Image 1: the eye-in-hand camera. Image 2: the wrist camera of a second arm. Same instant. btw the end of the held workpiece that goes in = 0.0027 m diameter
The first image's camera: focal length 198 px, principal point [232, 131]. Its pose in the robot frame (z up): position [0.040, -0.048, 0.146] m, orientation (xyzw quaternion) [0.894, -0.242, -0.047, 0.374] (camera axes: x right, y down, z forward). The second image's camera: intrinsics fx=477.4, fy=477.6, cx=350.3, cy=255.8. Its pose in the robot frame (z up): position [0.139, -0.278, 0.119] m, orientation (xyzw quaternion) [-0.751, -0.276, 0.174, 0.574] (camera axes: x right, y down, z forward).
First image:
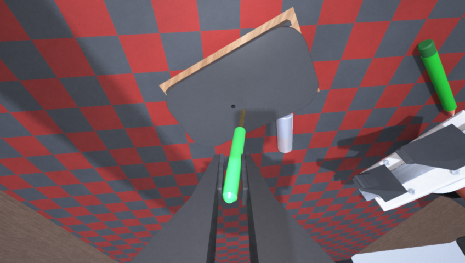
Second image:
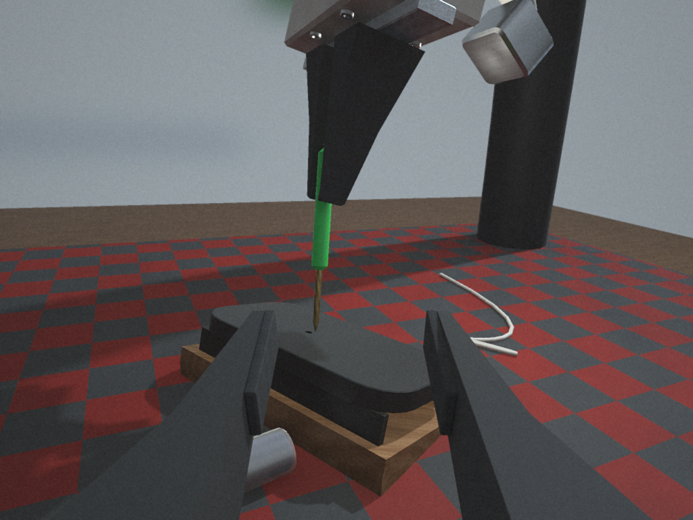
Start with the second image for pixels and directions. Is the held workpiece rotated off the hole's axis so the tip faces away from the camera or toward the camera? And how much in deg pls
Toward, 5.3 deg
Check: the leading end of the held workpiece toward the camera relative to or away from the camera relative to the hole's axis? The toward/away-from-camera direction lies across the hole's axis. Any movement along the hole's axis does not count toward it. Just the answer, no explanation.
Toward
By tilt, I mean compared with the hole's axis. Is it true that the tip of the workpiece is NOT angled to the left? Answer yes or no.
yes
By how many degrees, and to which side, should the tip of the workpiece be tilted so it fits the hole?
6.4° to the left
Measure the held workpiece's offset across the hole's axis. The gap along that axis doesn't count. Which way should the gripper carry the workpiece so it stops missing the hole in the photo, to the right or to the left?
It should carry it to the left.
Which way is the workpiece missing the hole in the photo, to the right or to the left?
It's missing it to the right.
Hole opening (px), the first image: [233, 106]
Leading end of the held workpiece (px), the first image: [243, 108]
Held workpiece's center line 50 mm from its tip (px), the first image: [236, 155]
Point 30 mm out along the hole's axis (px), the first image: [233, 127]
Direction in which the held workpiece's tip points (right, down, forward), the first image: [0.13, -0.60, 0.79]
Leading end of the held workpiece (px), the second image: [315, 331]
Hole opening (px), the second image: [308, 332]
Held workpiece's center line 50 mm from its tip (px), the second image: [322, 215]
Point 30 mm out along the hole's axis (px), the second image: [320, 266]
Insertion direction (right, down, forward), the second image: [-0.18, 0.98, 0.12]
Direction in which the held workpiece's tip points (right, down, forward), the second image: [-0.06, 1.00, 0.03]
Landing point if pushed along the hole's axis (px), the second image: [314, 337]
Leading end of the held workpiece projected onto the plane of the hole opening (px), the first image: [243, 106]
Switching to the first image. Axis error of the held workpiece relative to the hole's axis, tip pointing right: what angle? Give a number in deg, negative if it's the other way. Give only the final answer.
7.6
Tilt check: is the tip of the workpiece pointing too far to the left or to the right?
right
